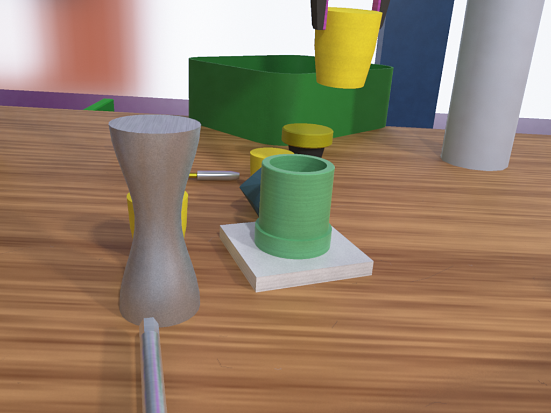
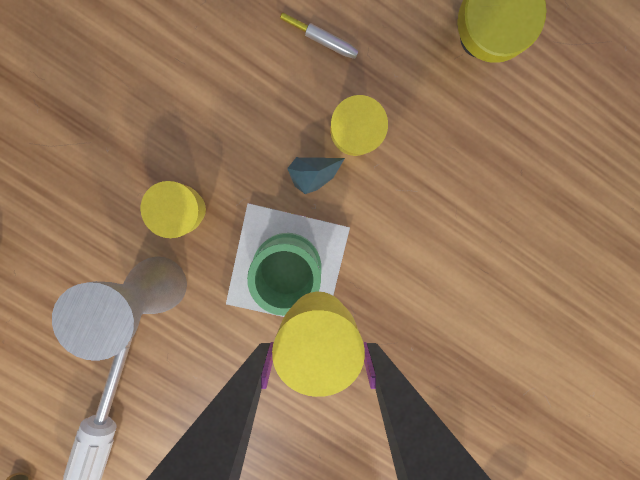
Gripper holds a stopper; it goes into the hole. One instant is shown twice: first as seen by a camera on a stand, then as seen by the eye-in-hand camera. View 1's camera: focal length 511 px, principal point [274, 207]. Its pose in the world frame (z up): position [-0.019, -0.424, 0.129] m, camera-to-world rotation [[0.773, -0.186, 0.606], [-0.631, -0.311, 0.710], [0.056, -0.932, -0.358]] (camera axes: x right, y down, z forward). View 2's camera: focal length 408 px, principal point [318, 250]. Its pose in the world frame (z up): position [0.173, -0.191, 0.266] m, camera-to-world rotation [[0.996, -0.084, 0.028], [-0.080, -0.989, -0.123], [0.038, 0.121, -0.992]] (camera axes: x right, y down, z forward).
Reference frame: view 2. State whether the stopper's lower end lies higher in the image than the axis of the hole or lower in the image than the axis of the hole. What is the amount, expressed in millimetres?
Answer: lower, 8.4 mm
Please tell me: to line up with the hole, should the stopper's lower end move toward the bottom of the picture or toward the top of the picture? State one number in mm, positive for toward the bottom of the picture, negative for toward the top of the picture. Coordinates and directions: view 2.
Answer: -8.4
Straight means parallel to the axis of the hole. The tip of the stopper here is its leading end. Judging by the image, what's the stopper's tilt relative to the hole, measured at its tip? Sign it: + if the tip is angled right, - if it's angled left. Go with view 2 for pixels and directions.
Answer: 2°
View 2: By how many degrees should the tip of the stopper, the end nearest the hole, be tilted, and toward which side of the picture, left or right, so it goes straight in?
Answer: 2° to the left
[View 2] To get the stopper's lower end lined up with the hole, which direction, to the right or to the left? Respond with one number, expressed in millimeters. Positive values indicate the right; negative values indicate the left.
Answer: -16.4
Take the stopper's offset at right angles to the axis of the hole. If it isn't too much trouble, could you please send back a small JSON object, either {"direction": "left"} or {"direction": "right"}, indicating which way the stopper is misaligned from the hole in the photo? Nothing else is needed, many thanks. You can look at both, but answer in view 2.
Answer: {"direction": "right"}
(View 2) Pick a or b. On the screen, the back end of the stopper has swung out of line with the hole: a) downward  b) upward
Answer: a
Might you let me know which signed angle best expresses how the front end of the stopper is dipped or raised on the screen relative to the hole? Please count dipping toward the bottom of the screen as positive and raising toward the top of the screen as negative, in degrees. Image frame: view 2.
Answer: -4°
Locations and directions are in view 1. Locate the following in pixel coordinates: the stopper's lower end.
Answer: [340, 83]
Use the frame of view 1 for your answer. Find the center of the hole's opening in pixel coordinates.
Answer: [298, 163]
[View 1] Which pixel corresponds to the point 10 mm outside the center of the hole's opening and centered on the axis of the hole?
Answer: [299, 145]
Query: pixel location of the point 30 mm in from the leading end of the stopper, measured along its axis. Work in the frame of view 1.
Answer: [347, 20]
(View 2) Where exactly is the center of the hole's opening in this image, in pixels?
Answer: [284, 280]
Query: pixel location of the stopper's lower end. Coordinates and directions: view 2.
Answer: [318, 318]
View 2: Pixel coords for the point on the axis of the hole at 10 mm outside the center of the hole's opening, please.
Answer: [283, 283]
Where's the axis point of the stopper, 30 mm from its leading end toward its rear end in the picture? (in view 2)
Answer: [318, 348]
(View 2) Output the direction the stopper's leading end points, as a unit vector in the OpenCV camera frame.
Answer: [0.00, -0.19, 0.98]
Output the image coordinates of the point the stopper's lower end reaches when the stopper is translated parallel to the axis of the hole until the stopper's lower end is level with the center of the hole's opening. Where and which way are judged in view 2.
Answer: [315, 295]
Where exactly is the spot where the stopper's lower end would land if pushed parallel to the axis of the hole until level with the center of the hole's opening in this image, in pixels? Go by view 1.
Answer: [331, 164]
